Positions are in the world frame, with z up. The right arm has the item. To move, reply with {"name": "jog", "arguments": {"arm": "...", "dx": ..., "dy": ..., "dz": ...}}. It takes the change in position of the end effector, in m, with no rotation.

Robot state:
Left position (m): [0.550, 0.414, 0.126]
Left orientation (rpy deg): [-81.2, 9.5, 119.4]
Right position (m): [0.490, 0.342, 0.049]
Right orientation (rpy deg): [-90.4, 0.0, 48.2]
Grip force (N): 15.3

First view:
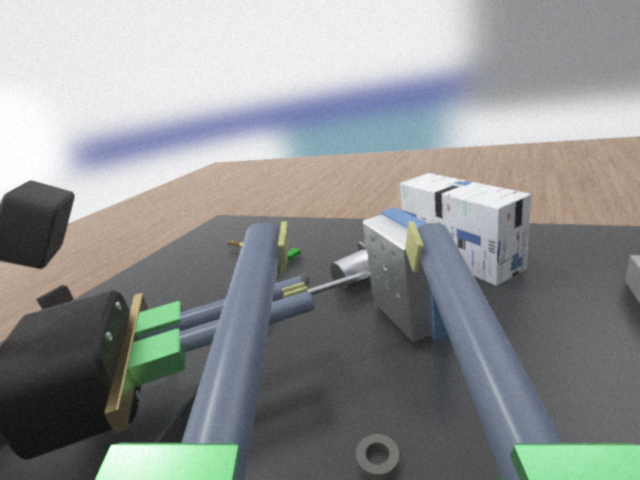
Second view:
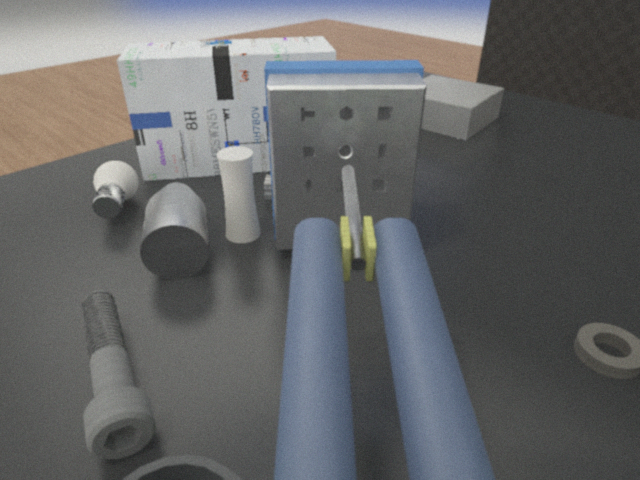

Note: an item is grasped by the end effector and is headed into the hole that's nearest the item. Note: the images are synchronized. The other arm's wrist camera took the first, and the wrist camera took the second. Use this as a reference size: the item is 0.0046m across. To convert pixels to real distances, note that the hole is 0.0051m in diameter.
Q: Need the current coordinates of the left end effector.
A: [0.550, 0.414, 0.126]
